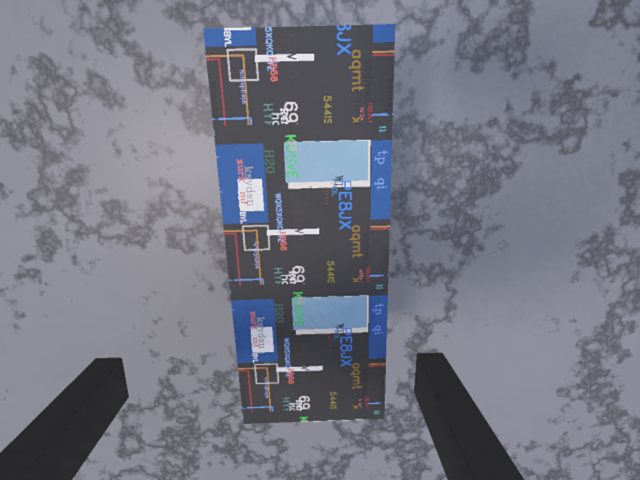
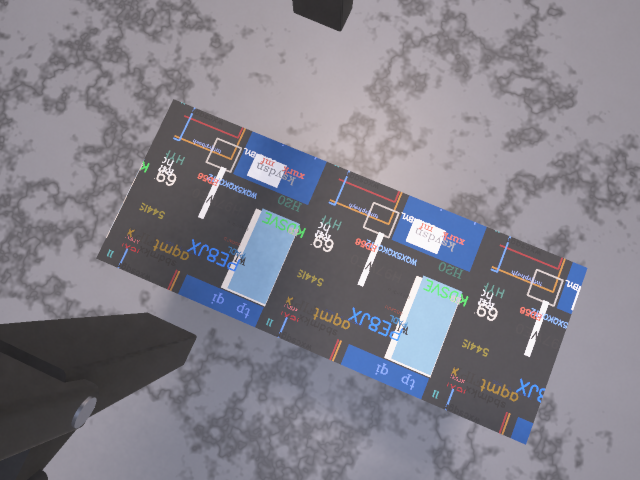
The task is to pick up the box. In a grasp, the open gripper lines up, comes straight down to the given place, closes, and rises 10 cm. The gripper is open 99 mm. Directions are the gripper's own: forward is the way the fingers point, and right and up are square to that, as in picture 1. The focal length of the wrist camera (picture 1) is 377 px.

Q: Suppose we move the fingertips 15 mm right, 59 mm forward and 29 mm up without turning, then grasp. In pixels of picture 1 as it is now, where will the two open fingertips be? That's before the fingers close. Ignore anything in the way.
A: (209, 245) and (419, 243)

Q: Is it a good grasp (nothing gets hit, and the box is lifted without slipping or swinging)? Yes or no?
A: Yes

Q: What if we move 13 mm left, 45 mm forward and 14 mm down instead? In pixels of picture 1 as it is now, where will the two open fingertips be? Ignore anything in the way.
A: (148, 342) and (361, 339)

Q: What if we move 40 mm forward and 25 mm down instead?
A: (174, 368) and (388, 365)

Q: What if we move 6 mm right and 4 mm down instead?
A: (145, 386) and (431, 381)

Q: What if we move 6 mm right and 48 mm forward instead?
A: (188, 312) and (401, 309)

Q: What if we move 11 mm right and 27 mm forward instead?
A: (185, 335) and (425, 331)

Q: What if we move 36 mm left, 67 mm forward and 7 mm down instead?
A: (119, 307) and (311, 305)

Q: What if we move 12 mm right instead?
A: (161, 377) and (450, 372)

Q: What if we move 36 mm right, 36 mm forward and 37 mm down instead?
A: (252, 395) and (465, 391)
